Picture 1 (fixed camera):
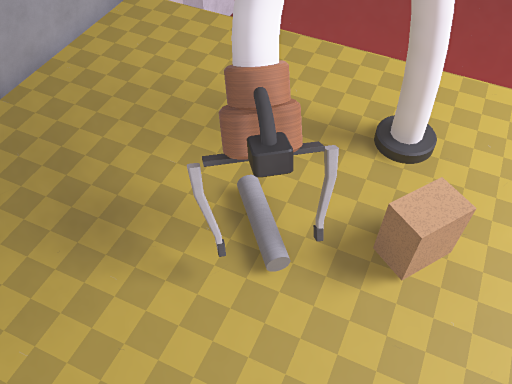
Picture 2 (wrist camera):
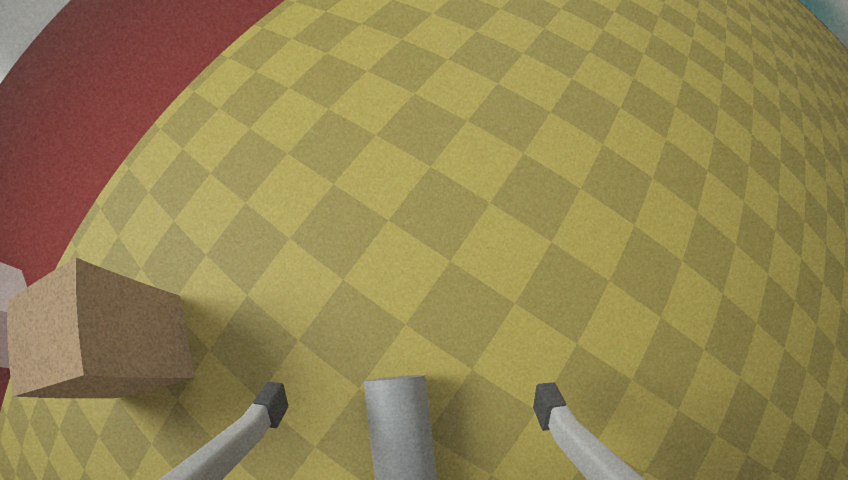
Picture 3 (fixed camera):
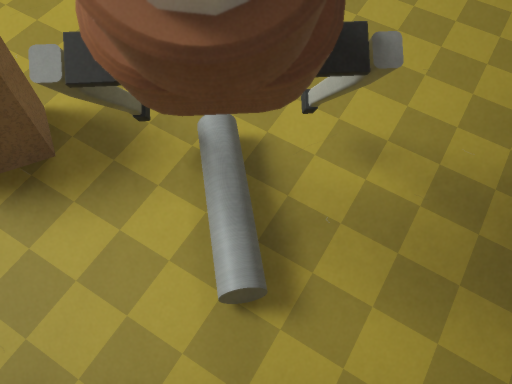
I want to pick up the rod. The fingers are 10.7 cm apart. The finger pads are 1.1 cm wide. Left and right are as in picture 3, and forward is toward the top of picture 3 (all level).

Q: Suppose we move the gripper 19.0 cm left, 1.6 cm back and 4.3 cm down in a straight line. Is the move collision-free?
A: No.
